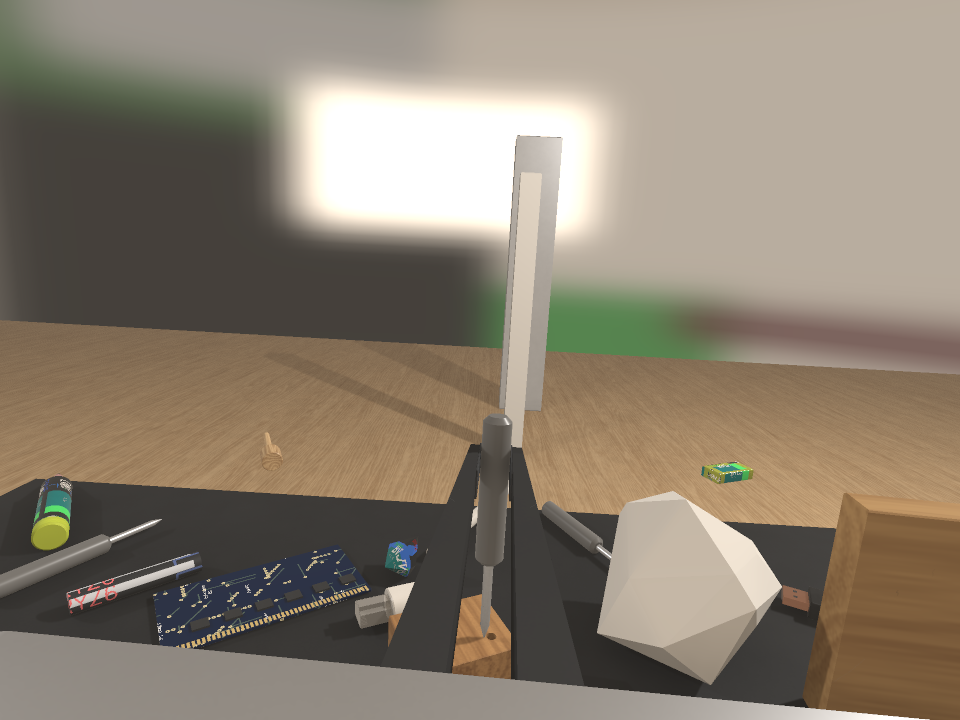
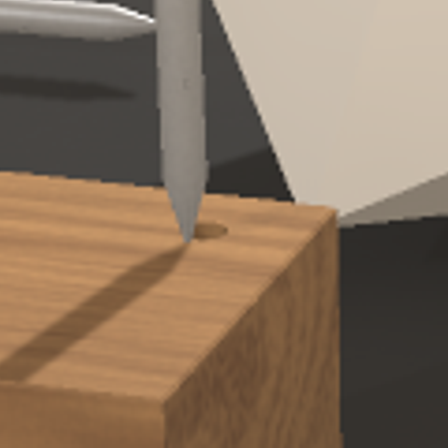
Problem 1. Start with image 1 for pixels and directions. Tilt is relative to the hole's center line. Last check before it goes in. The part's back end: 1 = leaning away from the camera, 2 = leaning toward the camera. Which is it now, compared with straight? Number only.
1
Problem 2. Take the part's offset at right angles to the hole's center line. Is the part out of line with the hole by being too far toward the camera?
Yes
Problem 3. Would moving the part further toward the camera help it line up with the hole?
No
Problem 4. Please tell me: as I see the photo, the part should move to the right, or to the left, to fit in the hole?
To the right
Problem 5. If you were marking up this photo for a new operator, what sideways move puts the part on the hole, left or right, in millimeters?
Right, 2.7 mm
